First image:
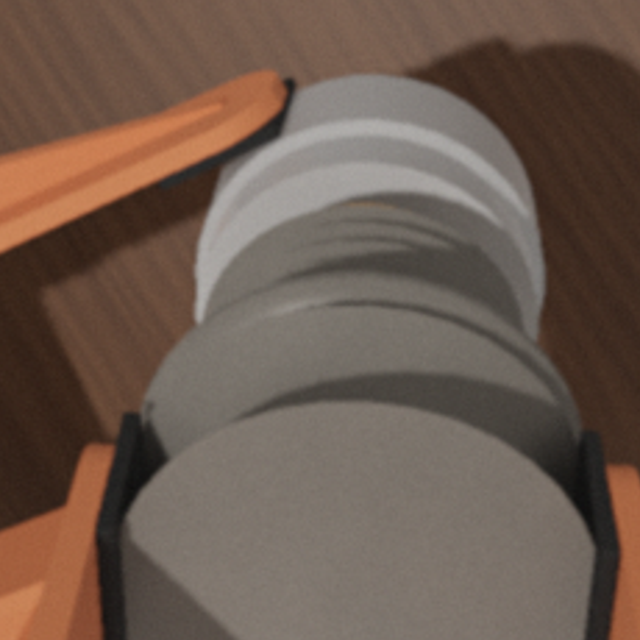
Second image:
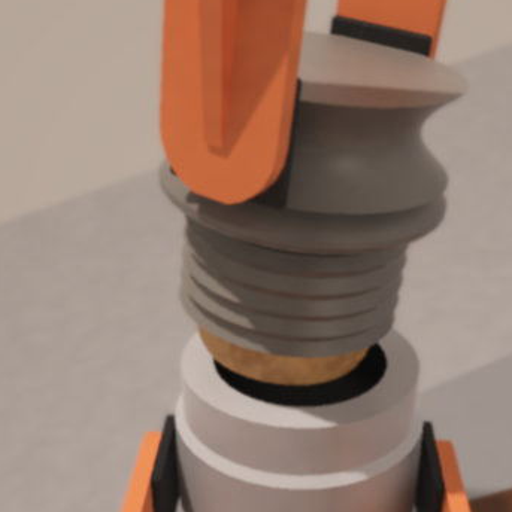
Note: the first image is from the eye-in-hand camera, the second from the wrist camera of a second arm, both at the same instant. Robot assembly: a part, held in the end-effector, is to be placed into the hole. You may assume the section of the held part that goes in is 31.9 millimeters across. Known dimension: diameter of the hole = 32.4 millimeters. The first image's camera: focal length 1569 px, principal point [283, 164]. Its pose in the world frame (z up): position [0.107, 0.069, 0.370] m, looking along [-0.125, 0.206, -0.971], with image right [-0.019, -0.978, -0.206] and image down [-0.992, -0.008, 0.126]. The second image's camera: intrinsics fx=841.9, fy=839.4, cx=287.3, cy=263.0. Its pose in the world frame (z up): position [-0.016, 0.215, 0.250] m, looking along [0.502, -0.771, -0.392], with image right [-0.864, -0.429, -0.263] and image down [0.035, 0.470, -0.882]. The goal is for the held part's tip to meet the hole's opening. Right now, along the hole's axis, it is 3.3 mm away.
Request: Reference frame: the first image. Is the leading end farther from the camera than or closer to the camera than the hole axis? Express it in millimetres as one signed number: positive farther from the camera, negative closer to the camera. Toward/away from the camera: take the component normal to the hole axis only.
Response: -4
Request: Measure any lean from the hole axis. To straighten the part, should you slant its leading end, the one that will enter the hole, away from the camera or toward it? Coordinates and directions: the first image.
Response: away
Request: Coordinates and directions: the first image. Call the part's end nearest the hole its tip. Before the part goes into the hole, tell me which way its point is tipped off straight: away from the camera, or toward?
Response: Toward
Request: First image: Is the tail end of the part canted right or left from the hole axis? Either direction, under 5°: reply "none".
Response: none
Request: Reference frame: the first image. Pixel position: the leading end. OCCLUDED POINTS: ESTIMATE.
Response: [363, 307]
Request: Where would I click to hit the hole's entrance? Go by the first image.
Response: [365, 321]
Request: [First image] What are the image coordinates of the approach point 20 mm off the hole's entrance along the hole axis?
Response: [359, 400]
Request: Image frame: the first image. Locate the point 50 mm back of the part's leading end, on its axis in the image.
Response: [354, 585]
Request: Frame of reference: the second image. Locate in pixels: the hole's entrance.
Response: [300, 357]
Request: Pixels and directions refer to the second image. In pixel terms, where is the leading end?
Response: [282, 337]
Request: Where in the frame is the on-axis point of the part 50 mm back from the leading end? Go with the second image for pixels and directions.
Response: [317, 74]
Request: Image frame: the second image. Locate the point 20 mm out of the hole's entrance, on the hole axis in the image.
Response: [302, 260]
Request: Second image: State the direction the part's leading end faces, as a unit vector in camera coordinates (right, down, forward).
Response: [-0.12, 0.89, 0.45]
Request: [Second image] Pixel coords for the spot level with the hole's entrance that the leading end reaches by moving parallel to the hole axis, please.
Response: [282, 353]
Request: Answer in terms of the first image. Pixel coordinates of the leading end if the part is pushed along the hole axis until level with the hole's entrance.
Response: [364, 295]
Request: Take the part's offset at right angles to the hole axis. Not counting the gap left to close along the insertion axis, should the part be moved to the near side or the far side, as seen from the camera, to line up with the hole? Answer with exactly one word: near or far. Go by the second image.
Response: near
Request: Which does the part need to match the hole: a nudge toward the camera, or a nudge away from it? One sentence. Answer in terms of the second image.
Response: It needs a nudge toward the camera.
